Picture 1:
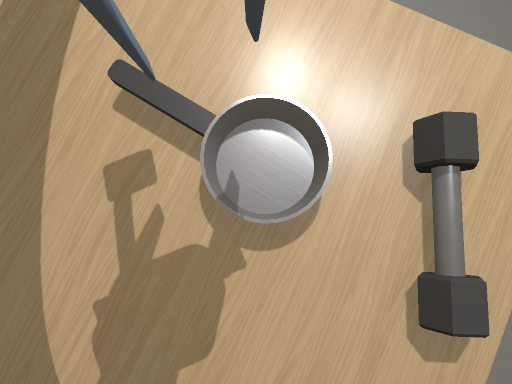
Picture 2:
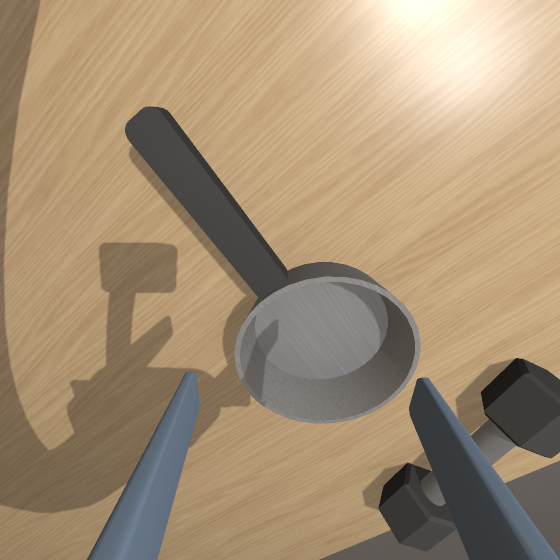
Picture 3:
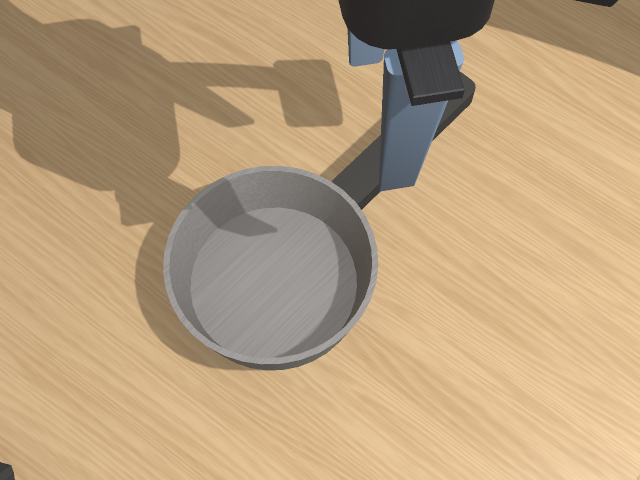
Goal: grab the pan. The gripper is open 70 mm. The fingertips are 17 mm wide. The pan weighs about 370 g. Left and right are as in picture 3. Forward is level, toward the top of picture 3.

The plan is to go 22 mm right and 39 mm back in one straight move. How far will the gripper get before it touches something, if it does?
All the way
